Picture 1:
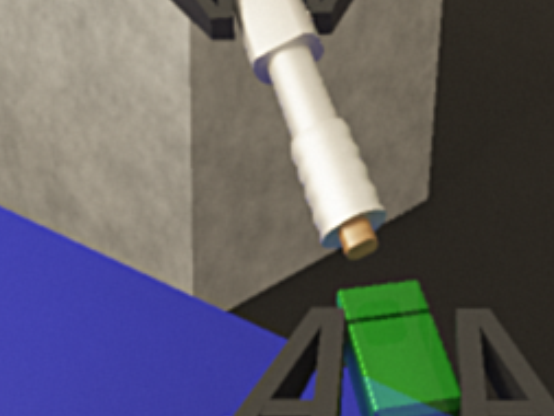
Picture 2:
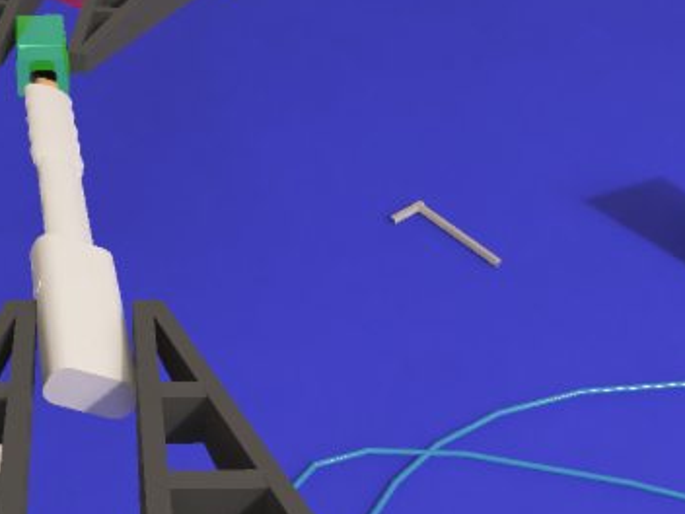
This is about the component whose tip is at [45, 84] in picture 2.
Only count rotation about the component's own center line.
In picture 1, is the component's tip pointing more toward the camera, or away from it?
toward

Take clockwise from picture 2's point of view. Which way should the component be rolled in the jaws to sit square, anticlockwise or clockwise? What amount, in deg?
24° anticlockwise
